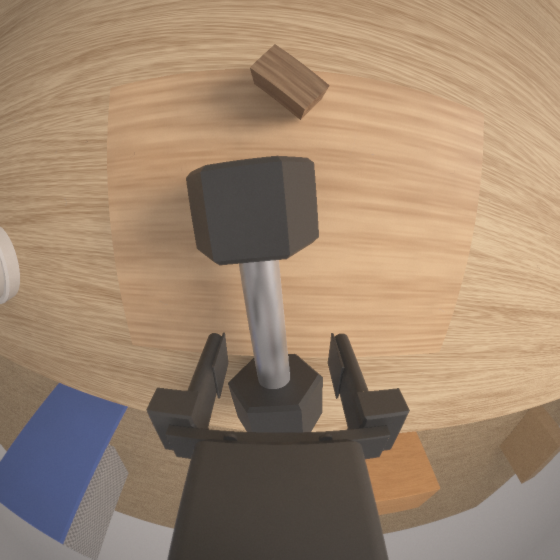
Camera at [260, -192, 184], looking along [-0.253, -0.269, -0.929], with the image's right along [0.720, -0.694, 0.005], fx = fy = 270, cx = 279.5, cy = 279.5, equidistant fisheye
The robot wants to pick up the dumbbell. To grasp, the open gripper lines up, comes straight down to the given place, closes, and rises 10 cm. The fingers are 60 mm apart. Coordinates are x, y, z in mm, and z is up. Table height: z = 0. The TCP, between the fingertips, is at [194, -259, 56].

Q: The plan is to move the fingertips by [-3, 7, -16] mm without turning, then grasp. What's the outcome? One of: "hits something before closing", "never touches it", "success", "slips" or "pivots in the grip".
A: slips

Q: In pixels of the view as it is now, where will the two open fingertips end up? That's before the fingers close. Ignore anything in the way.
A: [219, 329] and [314, 330]

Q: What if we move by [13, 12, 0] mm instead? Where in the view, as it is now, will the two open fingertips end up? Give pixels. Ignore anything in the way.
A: [225, 321] and [333, 322]

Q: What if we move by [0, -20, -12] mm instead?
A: [253, 355] and [344, 354]

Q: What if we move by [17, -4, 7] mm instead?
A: [249, 342] and [358, 341]

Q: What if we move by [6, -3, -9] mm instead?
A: [239, 337] and [337, 337]

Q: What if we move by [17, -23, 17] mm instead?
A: [274, 373] and [380, 369]
